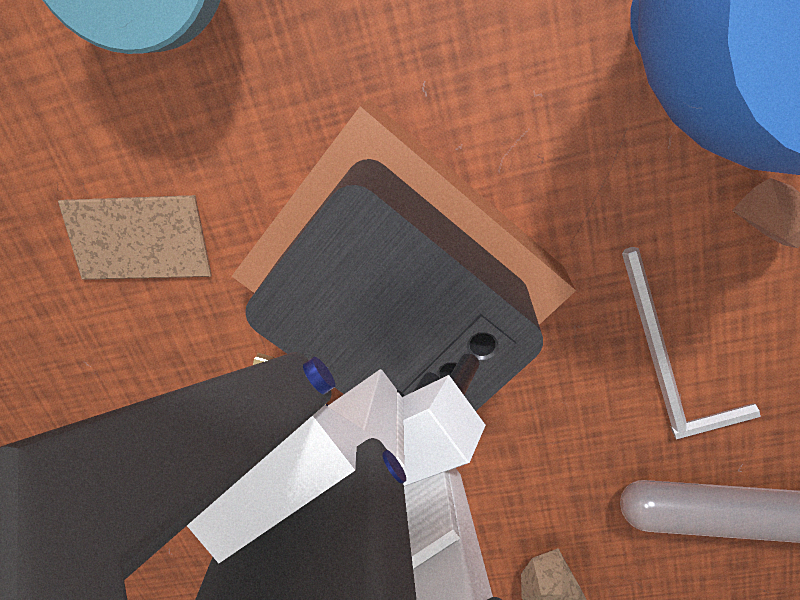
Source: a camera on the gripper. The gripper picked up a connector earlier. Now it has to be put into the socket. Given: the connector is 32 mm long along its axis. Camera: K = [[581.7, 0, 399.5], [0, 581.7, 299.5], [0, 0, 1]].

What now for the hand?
Tilt the connector's rear end 18 degrees right, pivoting on its leading end. Twist it 12 degrees counterclockwise, as seen from its rear end. Shift the connector 5.2 mm right and 5.3 mm farther from the camera. Then push it straight in.

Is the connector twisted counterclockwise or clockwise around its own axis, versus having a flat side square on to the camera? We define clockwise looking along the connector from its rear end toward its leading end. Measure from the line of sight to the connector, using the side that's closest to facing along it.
Clockwise
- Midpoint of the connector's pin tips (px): [431, 380]
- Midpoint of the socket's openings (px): [451, 375]
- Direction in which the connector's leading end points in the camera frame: [0.38, -0.41, 0.83]
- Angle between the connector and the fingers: 28 degrees
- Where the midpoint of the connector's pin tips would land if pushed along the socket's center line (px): [432, 358]
